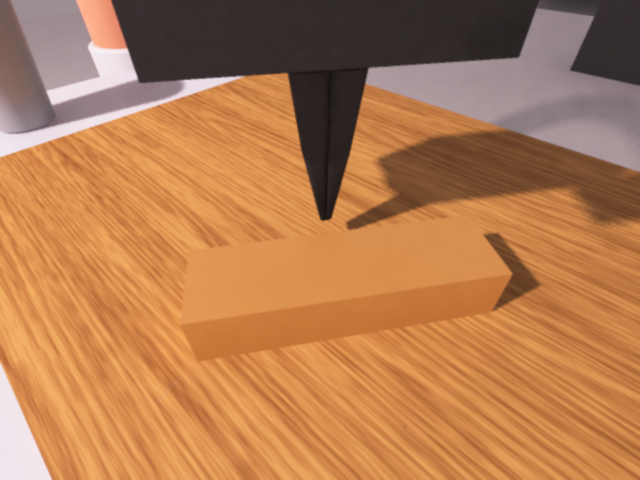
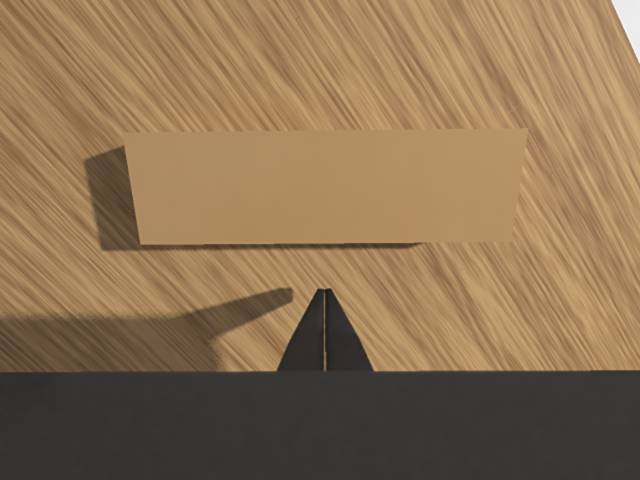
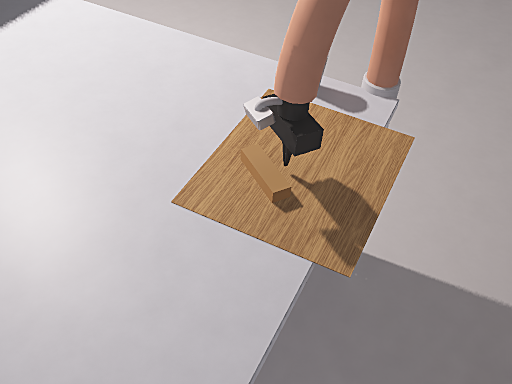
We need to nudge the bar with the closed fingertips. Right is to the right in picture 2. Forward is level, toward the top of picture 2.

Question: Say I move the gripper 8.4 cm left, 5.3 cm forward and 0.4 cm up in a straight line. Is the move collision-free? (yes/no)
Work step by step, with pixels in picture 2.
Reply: Path of the gripper's tip: (324, 295) to (97, 168)
Height above the table: 1.5 cm to 1.9 cm
After 4.3 cm, a finger hits the bar at (235, 243).
Answer: no
